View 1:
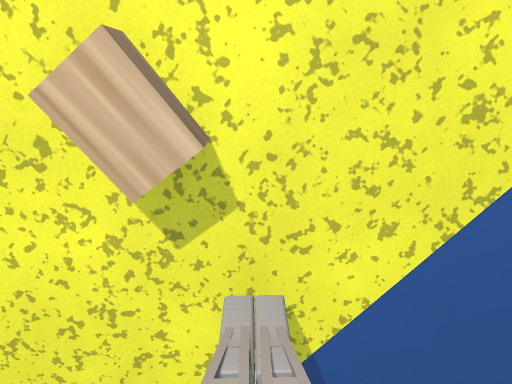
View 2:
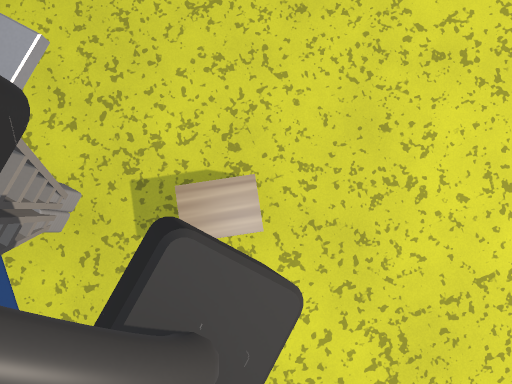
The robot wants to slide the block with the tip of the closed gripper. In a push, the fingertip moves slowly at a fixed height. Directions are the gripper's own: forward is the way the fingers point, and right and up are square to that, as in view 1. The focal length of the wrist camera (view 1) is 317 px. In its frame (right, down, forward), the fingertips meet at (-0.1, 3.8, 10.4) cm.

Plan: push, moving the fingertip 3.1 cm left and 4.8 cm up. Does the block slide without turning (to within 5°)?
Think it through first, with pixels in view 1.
The push goes from (254, 308) to (139, 169).
In view 1, it goes mostly up.
The center of mass is at (127, 119).
The push's line passes left of the center of mass.
Pushing up, left of the center of mass, turns it clockwise.
Answer: No.

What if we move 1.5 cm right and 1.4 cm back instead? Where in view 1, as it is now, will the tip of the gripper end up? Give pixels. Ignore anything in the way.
(305, 341)
